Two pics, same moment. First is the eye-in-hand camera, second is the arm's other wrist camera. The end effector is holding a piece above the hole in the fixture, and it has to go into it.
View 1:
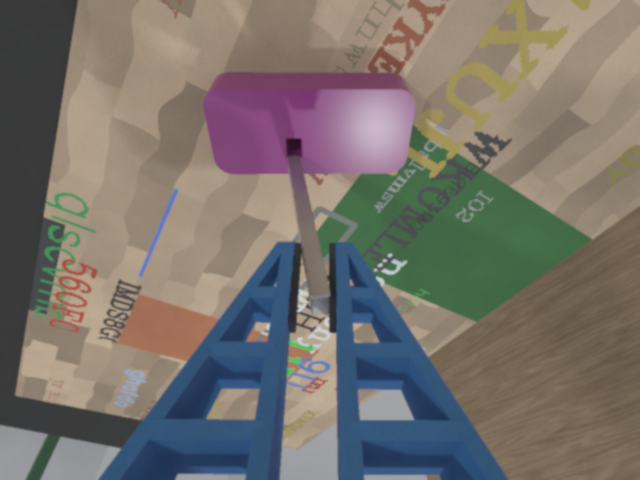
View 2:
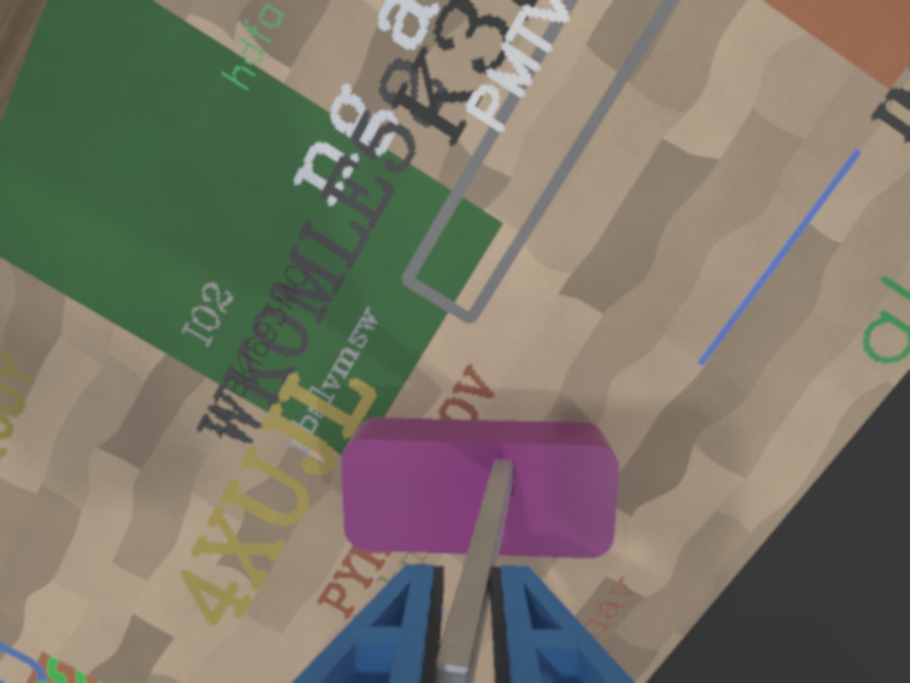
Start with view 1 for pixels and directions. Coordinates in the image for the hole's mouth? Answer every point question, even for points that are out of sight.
(294, 148)
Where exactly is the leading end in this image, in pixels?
(294, 163)
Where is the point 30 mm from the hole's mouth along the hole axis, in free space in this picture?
(291, 192)
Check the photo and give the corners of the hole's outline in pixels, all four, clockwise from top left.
(285, 138), (301, 138), (302, 157), (287, 157)
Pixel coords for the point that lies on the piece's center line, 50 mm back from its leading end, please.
(310, 251)
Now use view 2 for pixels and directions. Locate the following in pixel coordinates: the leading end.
(503, 471)
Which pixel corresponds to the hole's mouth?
(502, 482)
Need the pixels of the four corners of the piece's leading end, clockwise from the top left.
(495, 459), (511, 460), (511, 483), (495, 481)
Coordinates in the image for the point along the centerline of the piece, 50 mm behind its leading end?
(473, 595)
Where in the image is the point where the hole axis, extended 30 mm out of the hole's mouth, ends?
(505, 545)
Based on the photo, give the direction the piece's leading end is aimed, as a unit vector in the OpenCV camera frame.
[0.17, -0.21, 0.96]
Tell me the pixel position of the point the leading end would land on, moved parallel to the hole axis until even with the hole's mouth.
(503, 465)
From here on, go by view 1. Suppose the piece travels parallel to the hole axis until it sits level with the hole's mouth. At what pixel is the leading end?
(294, 159)
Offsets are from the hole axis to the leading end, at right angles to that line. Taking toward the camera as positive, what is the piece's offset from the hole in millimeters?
-4.7 mm
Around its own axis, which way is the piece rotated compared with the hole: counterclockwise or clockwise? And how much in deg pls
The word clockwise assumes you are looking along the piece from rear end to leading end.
0 deg
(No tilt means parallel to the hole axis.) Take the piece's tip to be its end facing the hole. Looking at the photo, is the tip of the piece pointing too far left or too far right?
It's pointing too far left.
